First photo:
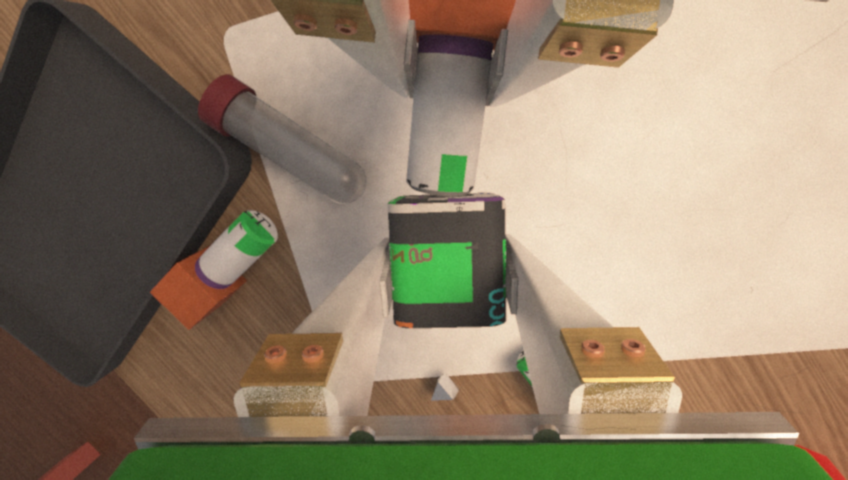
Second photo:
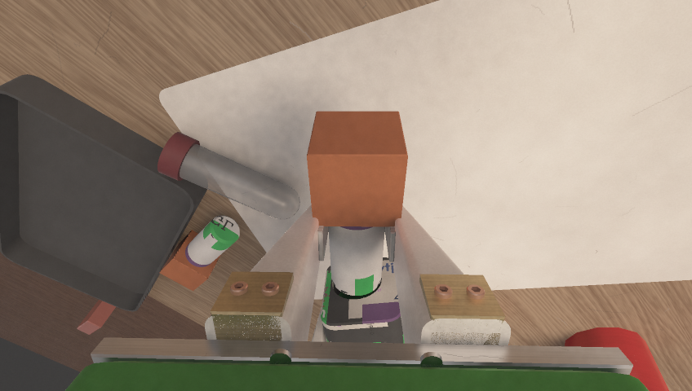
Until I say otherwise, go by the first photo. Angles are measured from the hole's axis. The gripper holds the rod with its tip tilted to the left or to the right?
The tip is tilted to the left.
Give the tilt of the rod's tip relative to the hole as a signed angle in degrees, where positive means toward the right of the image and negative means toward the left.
-8°
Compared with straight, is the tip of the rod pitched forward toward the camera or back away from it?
The tip is pitched back away from the camera.
